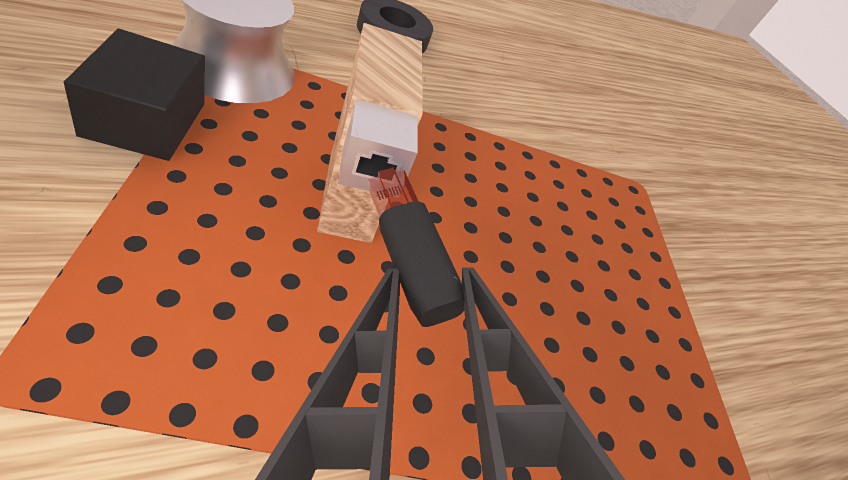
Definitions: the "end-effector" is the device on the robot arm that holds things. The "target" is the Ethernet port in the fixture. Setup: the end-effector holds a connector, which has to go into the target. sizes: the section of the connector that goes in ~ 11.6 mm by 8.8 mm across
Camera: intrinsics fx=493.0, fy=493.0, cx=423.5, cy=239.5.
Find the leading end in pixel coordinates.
[386, 180]
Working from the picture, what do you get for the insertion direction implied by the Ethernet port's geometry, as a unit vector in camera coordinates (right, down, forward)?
[-0.01, -0.75, 0.66]
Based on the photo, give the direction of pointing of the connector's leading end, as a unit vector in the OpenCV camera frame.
[-0.35, -0.79, 0.51]
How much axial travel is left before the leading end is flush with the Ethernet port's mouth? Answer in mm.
4 mm
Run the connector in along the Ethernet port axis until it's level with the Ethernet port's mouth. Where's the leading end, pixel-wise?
[387, 172]
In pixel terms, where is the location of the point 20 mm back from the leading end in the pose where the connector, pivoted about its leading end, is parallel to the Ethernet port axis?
[383, 227]
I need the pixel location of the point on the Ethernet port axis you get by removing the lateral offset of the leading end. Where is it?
[375, 177]
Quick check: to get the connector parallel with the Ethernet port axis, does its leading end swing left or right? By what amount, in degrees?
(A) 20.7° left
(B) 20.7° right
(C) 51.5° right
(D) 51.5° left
B
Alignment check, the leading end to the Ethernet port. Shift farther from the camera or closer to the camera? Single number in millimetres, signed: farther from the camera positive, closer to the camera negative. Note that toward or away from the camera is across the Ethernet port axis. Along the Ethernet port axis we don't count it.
-1
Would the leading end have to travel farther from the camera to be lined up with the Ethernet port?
No
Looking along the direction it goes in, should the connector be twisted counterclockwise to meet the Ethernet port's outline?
No.
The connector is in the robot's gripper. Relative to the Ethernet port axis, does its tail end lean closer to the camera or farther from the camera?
Farther
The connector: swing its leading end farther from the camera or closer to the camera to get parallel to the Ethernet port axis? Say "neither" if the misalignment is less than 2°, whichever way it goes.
Farther
